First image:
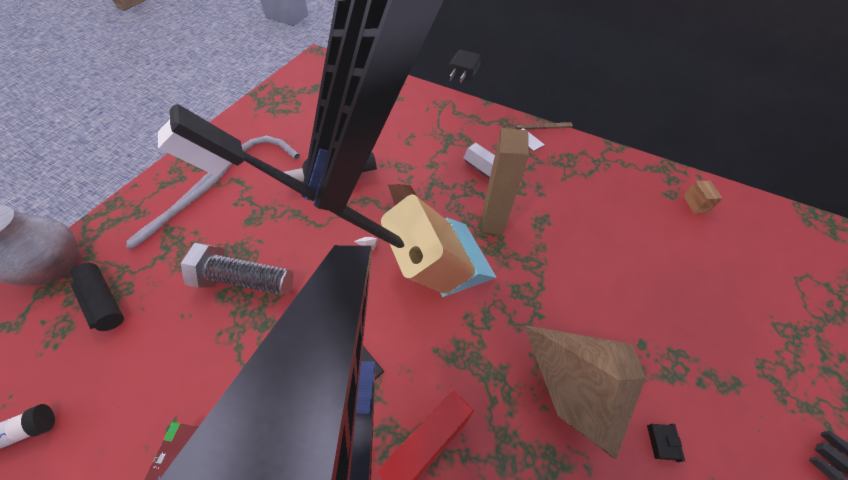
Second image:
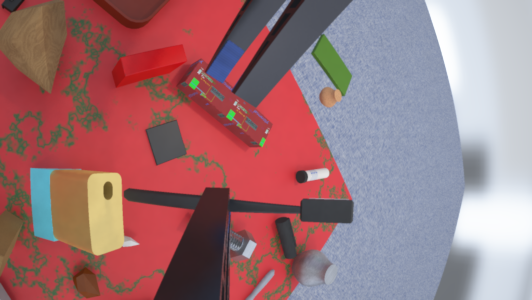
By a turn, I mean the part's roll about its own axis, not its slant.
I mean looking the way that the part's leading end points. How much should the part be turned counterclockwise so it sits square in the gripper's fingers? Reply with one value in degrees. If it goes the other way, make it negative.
+27

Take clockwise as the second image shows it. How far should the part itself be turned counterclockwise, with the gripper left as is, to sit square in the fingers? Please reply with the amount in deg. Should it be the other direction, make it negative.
+27

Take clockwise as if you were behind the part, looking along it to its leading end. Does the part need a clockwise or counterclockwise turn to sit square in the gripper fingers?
counterclockwise

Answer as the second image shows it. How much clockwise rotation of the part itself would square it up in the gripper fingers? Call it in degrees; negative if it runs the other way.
-27
